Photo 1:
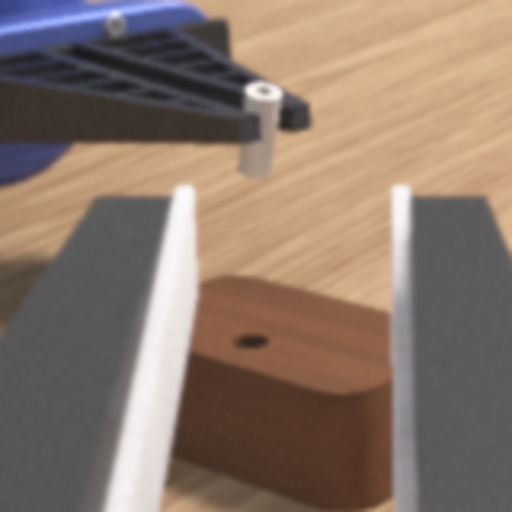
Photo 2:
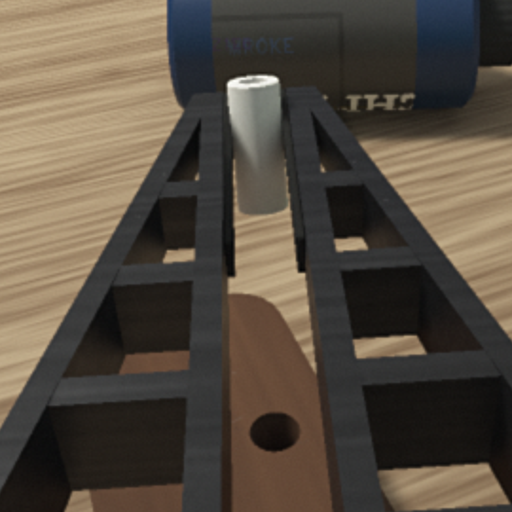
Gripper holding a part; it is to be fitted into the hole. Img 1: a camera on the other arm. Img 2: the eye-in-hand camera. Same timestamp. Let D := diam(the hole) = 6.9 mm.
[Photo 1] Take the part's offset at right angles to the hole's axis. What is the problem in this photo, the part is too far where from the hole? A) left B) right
B
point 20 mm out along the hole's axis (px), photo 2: (267, 313)
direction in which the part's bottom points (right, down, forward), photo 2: [0.08, 0.97, 0.22]
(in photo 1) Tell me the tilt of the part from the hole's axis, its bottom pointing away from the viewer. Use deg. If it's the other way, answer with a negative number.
11
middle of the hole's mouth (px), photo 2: (274, 431)
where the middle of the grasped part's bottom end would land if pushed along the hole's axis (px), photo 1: (260, 348)
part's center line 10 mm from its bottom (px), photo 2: (256, 126)
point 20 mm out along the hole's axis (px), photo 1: (246, 235)
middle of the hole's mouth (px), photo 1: (250, 341)
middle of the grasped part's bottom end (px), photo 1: (254, 170)
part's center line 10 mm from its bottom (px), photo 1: (260, 119)
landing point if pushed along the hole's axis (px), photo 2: (275, 409)
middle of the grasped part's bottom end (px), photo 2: (263, 206)
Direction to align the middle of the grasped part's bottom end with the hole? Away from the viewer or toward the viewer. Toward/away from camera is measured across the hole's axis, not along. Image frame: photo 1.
away
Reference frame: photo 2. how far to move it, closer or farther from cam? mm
closer, 4 mm
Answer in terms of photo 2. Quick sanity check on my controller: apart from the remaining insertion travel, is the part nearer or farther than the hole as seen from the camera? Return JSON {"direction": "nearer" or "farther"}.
{"direction": "farther"}
